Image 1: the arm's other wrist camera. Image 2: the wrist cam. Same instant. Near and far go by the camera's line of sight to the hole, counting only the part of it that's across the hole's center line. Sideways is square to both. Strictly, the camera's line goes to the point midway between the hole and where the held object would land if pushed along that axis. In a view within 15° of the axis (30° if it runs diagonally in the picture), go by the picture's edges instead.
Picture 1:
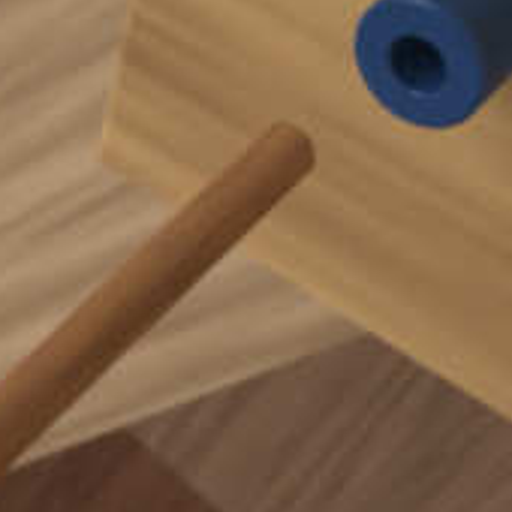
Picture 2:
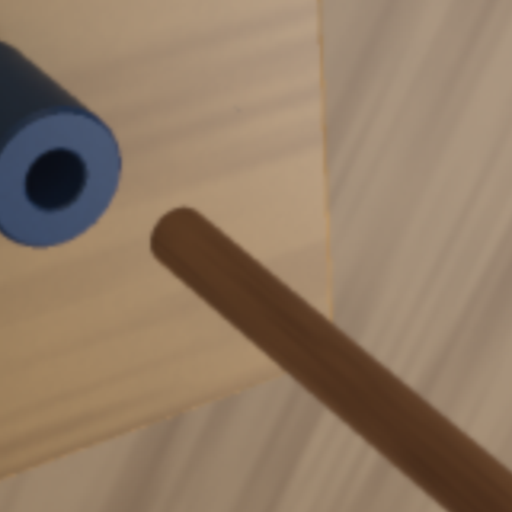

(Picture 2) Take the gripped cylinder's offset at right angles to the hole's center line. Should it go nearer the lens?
Yes
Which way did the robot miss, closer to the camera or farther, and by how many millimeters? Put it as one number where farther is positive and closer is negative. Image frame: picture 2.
+0.8 mm
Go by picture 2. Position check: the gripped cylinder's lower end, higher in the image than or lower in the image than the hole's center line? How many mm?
Higher, 2.6 mm
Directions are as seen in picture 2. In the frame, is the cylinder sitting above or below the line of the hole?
Above
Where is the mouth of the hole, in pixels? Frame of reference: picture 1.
(416, 66)
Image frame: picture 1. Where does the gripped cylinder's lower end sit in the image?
(293, 144)
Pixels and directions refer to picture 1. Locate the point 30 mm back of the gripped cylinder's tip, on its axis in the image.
(42, 386)
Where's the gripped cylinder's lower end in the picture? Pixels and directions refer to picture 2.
(173, 232)
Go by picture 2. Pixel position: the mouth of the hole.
(55, 180)
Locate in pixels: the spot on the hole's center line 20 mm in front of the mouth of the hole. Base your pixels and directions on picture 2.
(201, 307)
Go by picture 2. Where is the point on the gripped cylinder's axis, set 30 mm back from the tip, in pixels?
(422, 443)
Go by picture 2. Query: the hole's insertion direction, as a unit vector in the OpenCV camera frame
[-0.64, -0.55, 0.54]
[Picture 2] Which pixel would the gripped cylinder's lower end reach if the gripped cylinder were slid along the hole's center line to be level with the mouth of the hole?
(86, 158)
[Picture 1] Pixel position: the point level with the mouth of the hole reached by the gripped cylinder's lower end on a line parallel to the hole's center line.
(383, 58)
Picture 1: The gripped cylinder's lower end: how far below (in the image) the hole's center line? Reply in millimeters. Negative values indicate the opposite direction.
-2.1
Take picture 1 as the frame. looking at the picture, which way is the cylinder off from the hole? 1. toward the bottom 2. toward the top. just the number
2
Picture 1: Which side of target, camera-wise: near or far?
Far.
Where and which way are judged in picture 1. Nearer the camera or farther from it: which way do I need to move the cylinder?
Nearer the camera.
